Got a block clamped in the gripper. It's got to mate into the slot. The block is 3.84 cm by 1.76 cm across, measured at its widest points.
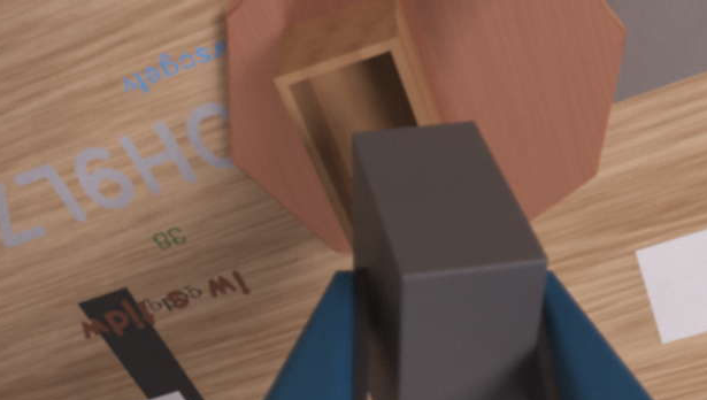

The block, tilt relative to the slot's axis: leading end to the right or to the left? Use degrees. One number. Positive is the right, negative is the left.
-11
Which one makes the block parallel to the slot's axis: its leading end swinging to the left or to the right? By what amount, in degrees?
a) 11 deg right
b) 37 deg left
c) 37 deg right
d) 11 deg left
a
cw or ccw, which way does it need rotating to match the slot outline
ccw
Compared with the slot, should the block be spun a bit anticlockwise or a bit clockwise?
anticlockwise
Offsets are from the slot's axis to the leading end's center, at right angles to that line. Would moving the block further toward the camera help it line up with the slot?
No
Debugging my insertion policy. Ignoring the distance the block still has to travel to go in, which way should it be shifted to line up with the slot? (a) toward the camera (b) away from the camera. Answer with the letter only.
b
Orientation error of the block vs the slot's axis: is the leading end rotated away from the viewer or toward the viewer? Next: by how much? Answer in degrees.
Toward, 3 deg
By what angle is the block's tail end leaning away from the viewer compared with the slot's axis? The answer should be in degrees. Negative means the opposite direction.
+3
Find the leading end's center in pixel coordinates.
(409, 235)
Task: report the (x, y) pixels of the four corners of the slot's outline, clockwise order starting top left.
(287, 85), (390, 50), (459, 235), (367, 262)
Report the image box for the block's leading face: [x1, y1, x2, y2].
[351, 119, 473, 335]
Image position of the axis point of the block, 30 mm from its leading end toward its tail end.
(460, 371)
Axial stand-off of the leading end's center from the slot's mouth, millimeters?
27 mm
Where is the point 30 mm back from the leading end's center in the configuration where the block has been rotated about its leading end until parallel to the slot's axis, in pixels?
(416, 367)
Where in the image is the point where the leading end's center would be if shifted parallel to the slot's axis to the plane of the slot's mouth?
(404, 147)
